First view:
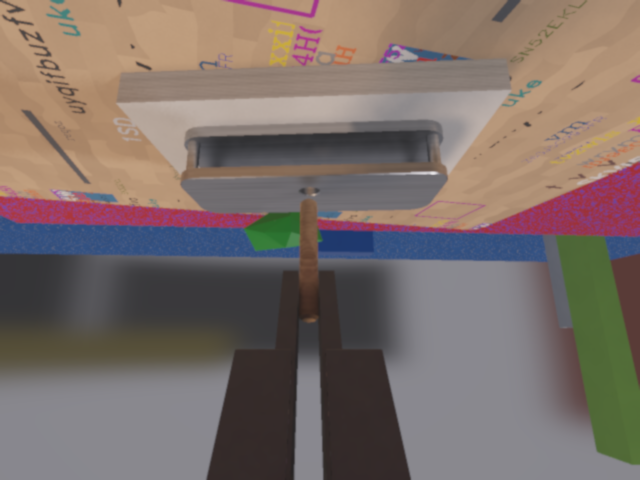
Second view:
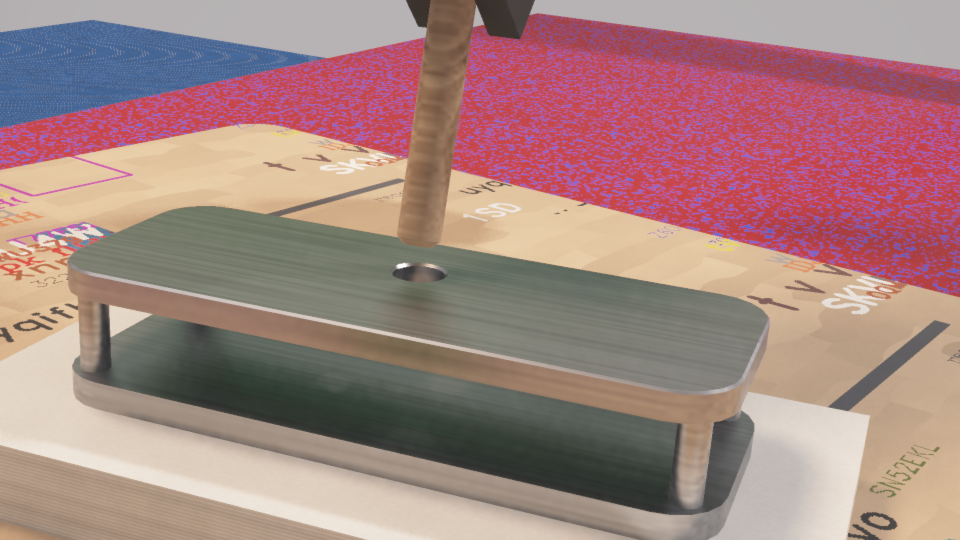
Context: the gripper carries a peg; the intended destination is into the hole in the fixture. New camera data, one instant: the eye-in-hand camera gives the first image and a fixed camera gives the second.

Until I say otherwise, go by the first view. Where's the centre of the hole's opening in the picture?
[309, 191]

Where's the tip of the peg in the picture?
[308, 201]

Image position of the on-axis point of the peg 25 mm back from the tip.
[308, 253]

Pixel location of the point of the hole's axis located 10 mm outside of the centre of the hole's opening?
[309, 213]

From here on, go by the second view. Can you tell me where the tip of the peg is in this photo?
[417, 245]

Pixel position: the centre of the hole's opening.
[419, 272]

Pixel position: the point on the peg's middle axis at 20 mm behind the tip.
[435, 125]

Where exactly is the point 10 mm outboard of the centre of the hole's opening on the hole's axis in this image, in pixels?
[421, 215]

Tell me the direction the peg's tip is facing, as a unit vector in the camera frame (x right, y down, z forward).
[-0.15, 0.98, 0.11]

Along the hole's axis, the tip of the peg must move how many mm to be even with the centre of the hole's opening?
4.8 mm

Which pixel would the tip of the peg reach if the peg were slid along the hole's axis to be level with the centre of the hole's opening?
[416, 272]

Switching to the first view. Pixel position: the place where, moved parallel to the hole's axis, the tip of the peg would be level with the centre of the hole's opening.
[308, 191]

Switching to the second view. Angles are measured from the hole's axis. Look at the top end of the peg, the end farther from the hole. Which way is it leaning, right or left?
Right

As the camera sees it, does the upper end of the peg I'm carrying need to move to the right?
No

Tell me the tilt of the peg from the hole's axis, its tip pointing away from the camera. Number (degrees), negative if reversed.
-13

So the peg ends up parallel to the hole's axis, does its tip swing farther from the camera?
Yes

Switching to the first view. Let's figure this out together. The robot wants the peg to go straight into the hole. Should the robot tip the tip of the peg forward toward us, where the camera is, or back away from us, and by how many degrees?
Forward toward us, 14 degrees.

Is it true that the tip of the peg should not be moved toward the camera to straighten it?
No
